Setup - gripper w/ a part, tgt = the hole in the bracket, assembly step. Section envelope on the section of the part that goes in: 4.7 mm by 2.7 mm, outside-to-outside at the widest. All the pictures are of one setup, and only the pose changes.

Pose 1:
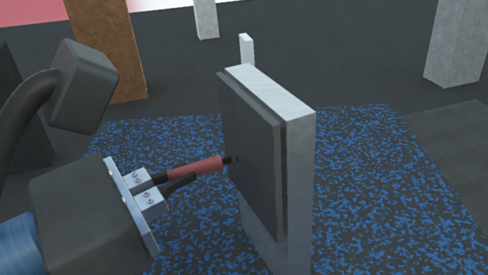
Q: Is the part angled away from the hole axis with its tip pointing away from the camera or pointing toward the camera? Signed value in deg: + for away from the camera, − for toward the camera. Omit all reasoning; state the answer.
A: -5
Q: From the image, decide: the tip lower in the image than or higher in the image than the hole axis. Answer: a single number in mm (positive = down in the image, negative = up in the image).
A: -1.3

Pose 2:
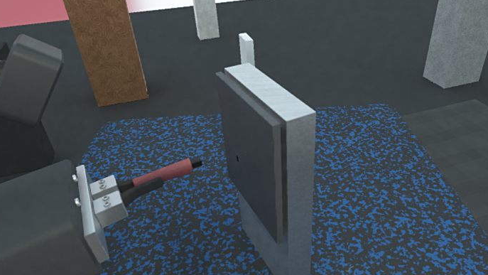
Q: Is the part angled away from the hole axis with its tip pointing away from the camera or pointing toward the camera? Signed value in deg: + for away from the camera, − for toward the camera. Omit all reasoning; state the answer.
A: -3
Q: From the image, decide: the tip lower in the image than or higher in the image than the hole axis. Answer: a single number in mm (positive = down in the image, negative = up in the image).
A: -6.4

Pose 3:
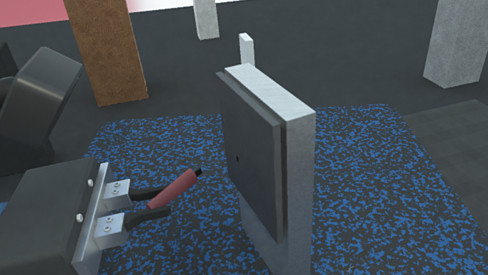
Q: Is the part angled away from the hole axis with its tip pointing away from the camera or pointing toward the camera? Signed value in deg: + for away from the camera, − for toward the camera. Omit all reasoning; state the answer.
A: 21
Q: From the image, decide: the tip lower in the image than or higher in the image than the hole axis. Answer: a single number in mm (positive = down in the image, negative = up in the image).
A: -1.1

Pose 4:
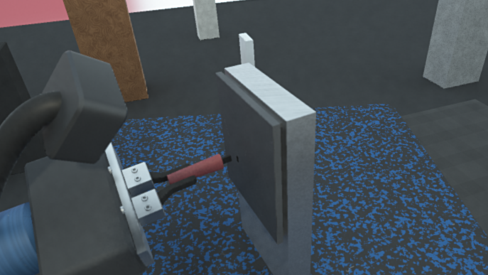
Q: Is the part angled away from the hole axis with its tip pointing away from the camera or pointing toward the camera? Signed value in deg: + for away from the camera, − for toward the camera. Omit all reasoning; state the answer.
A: -1
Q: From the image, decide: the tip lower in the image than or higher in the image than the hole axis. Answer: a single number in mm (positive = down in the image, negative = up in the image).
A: -2.6

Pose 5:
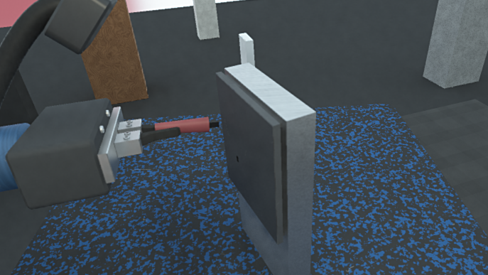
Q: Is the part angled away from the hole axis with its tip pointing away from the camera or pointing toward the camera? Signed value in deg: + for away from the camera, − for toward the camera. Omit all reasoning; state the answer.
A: -8
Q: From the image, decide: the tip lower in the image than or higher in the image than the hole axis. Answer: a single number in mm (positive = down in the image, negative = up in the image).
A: -30.7
